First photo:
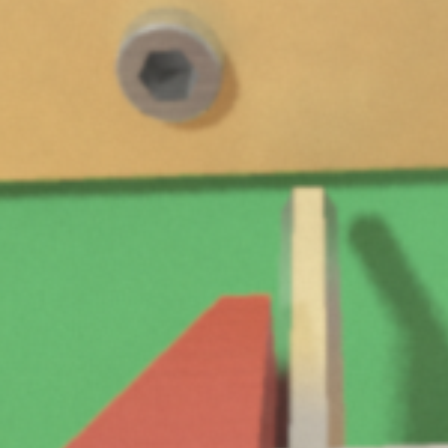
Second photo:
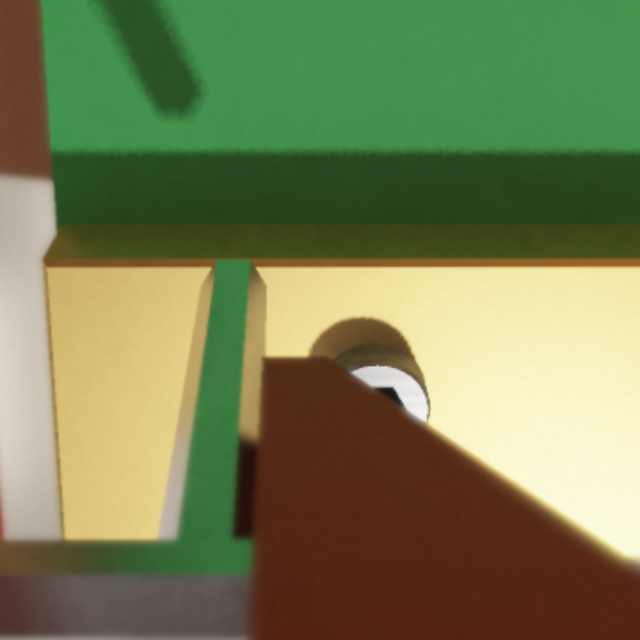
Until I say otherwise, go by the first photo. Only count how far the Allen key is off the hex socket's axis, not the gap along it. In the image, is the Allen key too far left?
No
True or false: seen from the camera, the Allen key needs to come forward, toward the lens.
True
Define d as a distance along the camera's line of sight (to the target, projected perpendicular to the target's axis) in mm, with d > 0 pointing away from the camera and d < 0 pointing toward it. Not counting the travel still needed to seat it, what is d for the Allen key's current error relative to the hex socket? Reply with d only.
13
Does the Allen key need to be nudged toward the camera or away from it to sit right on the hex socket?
Toward it
